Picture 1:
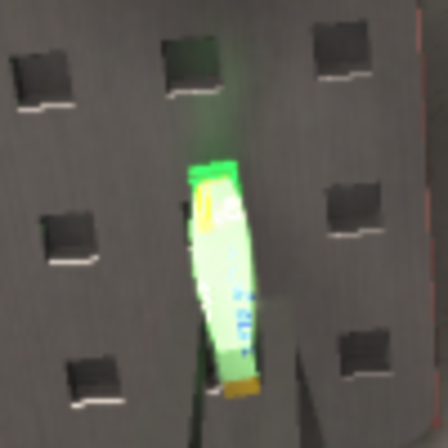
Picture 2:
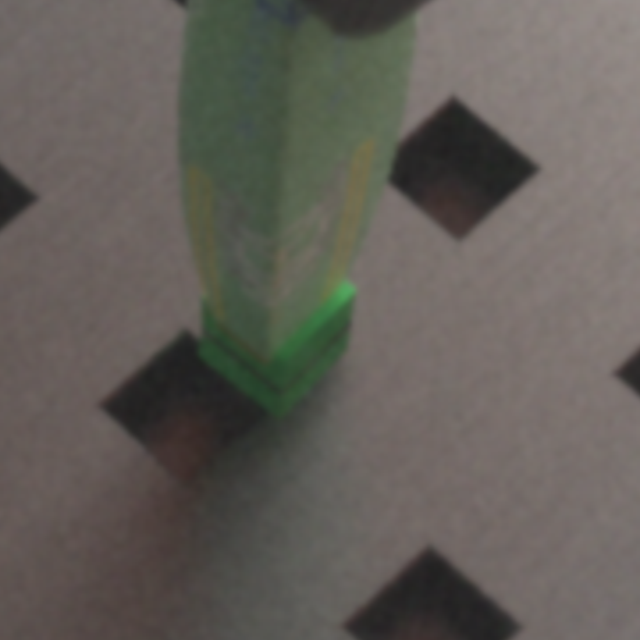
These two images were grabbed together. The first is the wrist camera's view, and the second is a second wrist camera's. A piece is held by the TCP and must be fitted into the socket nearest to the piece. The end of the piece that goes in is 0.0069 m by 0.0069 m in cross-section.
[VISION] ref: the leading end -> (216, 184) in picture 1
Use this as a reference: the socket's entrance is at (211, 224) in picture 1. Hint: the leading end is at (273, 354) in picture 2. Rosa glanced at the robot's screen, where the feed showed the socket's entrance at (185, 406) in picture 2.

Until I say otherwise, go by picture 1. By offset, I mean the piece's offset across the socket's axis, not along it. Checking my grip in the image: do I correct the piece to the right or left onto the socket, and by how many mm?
Left, 0.8 mm
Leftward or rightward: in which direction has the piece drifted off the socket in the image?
Rightward
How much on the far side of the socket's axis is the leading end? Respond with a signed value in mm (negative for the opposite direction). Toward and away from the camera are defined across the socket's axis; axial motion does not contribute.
-6.9
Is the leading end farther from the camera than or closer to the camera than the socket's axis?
Closer
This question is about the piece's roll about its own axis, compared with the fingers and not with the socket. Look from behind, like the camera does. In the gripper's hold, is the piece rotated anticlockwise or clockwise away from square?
It's rotated anticlockwise by 9 degrees.
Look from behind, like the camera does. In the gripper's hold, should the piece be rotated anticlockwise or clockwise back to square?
It should be rotated clockwise by 9 degrees.
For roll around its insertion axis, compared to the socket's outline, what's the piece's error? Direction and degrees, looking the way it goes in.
Counterclockwise 4°
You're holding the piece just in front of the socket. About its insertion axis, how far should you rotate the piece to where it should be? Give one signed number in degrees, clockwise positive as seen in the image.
+4°
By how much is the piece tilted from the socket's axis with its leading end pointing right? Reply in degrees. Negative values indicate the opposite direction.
-2
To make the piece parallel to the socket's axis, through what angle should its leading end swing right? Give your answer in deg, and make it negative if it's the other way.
+2
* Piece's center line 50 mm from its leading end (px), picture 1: (234, 339)
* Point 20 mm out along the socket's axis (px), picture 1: (212, 282)
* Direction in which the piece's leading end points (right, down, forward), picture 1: [-0.08, -0.48, 0.87]
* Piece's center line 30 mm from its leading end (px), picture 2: (293, 114)
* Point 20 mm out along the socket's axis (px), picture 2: (178, 250)
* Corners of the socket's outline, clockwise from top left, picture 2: (99, 406), (185, 331), (270, 407), (184, 483)
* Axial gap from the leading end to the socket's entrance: 0.3 mm
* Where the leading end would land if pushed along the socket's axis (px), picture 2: (273, 356)
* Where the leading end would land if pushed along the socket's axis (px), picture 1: (216, 183)
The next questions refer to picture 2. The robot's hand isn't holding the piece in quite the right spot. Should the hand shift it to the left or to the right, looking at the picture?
It should shift it to the left.
